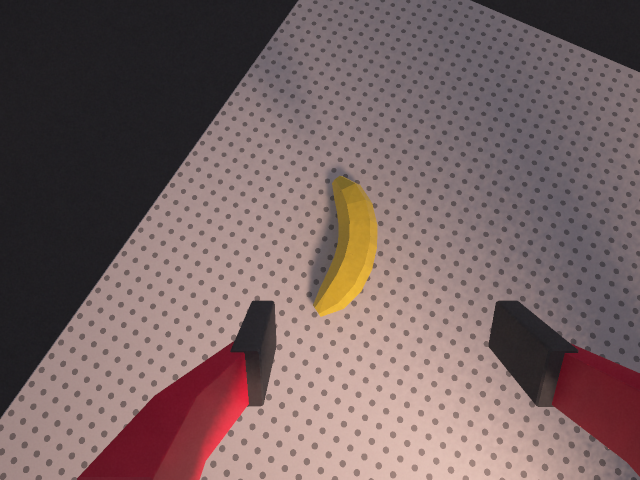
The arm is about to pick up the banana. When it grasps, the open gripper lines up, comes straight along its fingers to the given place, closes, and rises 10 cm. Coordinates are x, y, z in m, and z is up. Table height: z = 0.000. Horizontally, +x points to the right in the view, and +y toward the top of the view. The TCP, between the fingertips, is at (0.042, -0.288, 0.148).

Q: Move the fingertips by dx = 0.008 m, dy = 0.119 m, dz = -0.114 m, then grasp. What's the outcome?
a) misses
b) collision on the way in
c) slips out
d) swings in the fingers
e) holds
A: a
